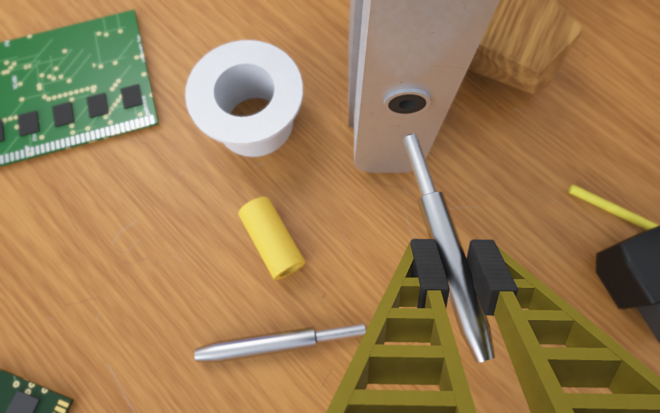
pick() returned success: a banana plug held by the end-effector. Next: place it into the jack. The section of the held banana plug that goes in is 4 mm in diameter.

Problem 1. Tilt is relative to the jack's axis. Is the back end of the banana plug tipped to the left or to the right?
right
